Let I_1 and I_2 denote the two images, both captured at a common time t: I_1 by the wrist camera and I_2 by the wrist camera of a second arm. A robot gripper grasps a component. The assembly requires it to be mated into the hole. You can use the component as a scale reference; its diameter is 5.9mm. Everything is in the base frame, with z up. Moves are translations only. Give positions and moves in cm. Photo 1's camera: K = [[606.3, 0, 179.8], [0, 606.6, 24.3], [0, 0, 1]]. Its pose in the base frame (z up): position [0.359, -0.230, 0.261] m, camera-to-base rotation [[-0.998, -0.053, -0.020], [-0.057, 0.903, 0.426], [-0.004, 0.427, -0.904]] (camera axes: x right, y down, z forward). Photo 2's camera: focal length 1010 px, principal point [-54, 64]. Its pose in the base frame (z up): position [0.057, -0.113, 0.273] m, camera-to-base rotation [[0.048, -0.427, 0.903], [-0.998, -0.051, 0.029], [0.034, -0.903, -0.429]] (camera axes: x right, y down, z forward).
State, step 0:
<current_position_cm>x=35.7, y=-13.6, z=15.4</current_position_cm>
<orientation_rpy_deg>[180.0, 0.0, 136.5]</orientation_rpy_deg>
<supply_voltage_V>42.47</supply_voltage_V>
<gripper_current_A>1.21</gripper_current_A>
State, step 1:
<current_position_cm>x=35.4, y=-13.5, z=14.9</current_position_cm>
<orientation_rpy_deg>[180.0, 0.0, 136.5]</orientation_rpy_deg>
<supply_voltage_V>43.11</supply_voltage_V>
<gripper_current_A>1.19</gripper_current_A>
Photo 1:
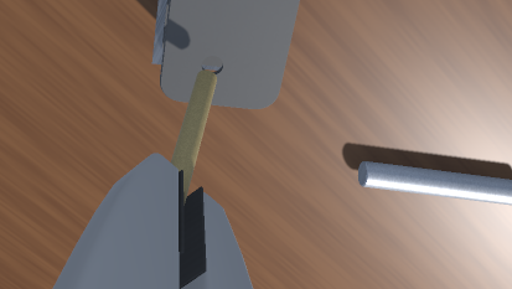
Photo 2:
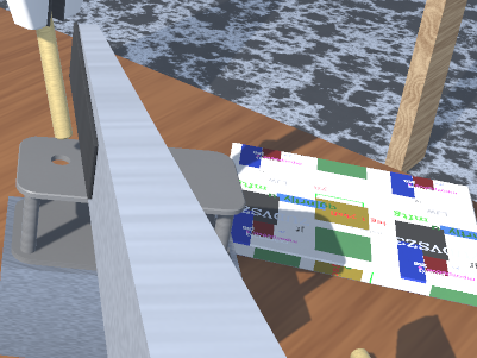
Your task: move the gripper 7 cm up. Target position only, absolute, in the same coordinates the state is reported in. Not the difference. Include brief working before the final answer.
Now at x=35.4, y=-13.5, z=14.9
Move by x=0.0, y=0.0, z=7.0
x: 35.4 + 0.0 = 35.4
y: -13.5 + 0.0 = -13.5
z: 14.9 + 7.0 = 21.9
=> x=35.4, y=-13.5, z=21.9
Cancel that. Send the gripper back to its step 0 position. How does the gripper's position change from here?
x=0.3, y=-0.1, z=0.5
